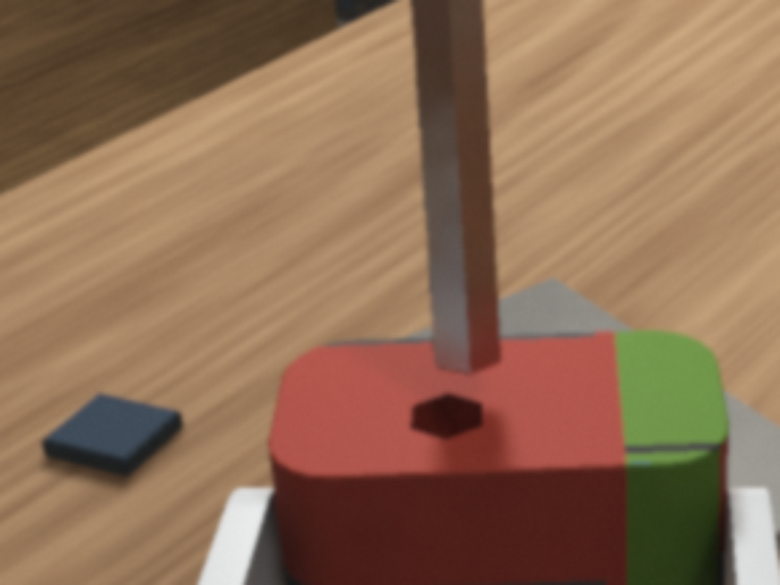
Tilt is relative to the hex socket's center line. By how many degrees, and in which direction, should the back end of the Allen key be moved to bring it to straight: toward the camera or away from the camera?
6°, toward the camera
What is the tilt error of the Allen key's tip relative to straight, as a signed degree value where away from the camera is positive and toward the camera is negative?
-6°
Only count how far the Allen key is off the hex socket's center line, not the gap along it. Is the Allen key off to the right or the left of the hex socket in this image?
The right
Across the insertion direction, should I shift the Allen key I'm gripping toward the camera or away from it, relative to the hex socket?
I should shift it toward the camera.
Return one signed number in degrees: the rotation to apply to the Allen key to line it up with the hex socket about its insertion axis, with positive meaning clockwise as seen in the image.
6
